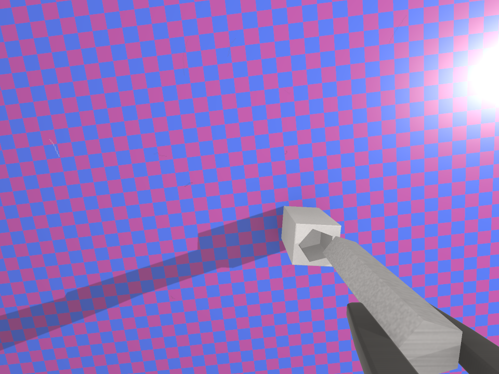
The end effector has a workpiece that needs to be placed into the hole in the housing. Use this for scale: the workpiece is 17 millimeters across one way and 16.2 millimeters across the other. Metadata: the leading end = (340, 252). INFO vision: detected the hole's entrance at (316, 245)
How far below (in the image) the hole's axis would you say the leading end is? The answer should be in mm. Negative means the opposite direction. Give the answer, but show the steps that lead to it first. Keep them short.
Leading end at (340, 252), hole at (316, 245)
Gap along the axis ≈ 5.6 mm
Pushed straight in, it lands at (336, 247)
Its miss has a component of 2.2 px down in the image
Scale that way ≈ 1.85 px/mm
Offset = 2.2 / 1.85 = 1.2 mm
=> +1.2
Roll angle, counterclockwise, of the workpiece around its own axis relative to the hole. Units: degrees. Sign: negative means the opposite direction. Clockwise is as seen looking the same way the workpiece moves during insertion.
+4
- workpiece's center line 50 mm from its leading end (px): (403, 320)
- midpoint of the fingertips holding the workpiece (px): (385, 307)
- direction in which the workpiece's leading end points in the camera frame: [0.00, -0.15, 0.99]
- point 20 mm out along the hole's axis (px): (329, 263)
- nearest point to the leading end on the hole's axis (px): (319, 250)
